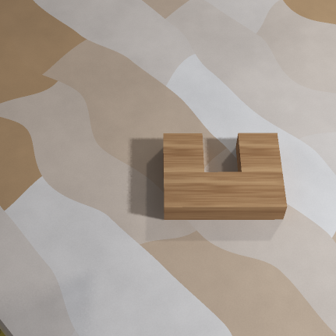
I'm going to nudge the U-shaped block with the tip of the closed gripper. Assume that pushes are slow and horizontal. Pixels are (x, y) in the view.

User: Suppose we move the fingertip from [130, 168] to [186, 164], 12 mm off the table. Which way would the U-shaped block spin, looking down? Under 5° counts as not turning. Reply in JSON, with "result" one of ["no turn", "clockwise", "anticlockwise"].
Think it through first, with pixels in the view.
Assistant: In the view, it goes mostly right.
The center of mass is at [222, 178].
The push's line passes above the center of mass.
Pushing right, above the center of mass, turns it clockwise.
Answer: {"result": "clockwise"}
